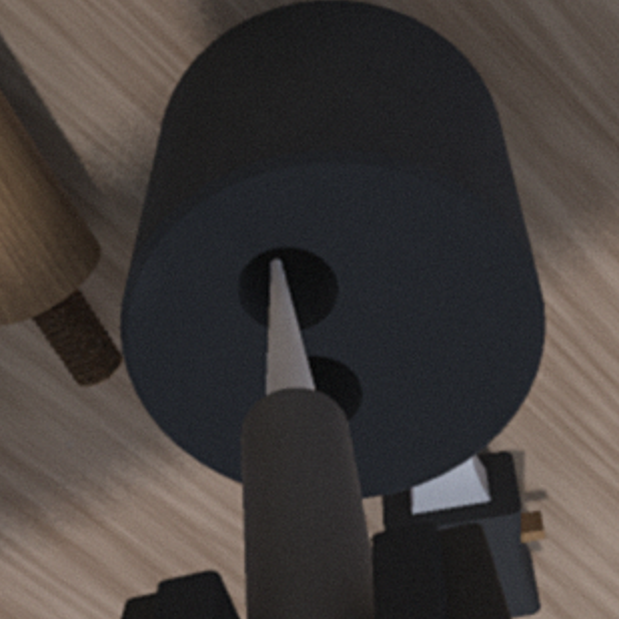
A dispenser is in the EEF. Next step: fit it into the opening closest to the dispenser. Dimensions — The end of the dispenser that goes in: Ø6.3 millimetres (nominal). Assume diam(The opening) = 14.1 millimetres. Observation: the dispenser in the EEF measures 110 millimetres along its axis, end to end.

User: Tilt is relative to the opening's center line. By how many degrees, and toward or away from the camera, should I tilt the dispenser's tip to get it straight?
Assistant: 11.3 degrees, toward the camera.
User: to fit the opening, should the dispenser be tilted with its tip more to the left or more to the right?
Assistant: right
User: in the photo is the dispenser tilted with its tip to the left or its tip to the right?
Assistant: left
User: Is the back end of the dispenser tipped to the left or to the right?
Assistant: right
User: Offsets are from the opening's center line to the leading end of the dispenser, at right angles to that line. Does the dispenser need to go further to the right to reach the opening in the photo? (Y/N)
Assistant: Y
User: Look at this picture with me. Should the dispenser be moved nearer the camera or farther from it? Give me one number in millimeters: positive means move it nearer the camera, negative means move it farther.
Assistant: -4 mm
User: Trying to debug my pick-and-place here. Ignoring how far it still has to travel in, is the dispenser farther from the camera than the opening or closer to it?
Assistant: Closer
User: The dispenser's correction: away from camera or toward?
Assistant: Away from the camera.
